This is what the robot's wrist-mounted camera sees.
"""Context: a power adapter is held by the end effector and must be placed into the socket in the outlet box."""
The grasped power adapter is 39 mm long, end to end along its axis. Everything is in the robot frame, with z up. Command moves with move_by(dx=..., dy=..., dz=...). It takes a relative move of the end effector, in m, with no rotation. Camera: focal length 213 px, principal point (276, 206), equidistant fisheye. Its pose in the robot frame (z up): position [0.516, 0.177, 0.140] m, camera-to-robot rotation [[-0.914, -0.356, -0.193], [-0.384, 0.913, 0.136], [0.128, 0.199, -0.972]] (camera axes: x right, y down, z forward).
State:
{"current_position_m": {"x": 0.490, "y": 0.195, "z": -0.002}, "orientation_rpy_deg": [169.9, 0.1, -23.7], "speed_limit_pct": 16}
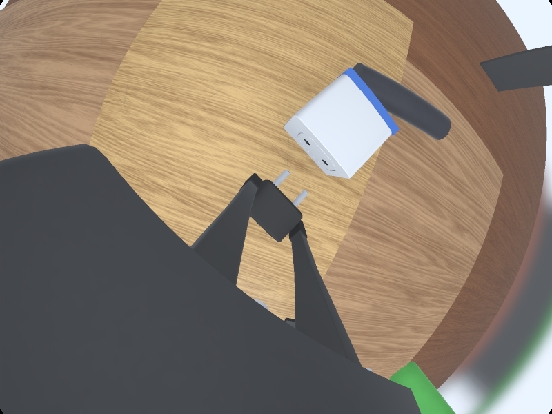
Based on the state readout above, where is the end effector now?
{"x": 0.490, "y": 0.195, "z": -0.002}
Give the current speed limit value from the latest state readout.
16%
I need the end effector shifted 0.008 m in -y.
move_by(dx=0.000, dy=-0.008, dz=0.000)
